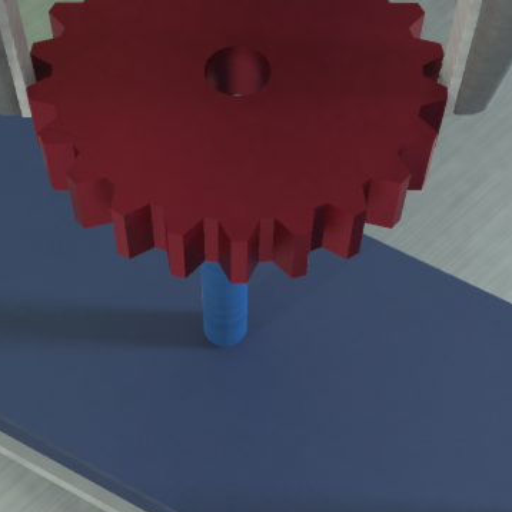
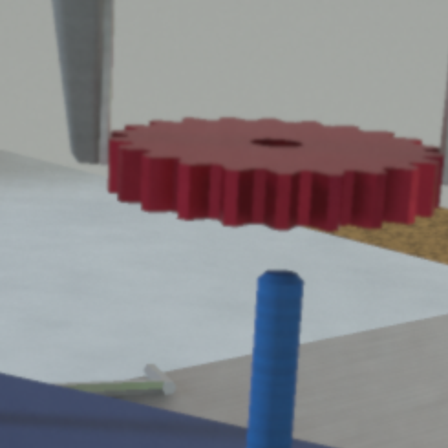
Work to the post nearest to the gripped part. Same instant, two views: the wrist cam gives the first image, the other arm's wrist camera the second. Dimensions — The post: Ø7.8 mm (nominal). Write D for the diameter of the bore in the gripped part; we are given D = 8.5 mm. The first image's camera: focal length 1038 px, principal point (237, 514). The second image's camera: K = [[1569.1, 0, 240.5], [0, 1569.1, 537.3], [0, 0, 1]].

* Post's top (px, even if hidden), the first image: (222, 185)
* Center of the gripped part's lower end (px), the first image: (237, 119)
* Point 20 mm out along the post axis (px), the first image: (220, 80)
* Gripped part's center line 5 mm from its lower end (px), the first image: (237, 90)
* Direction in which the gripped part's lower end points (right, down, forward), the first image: [-0.01, 0.40, 0.92]
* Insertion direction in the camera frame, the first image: [0.00, 0.37, 0.93]
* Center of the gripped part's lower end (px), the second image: (273, 195)
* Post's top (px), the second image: (281, 272)
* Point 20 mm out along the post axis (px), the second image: (289, 148)
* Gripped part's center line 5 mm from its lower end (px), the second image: (275, 163)
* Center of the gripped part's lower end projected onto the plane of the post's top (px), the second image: (268, 272)
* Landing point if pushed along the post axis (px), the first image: (237, 181)

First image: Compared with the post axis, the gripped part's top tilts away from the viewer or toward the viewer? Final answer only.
Away

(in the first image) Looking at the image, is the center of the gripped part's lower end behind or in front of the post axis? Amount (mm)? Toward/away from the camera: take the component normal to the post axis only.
Behind, 0.6 mm

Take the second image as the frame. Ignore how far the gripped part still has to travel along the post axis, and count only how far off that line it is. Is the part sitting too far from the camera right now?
No

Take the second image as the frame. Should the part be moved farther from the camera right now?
Yes

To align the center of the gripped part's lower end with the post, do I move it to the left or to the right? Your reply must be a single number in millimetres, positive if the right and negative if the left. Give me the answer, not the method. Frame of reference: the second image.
2.1

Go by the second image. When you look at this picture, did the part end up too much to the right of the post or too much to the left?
left
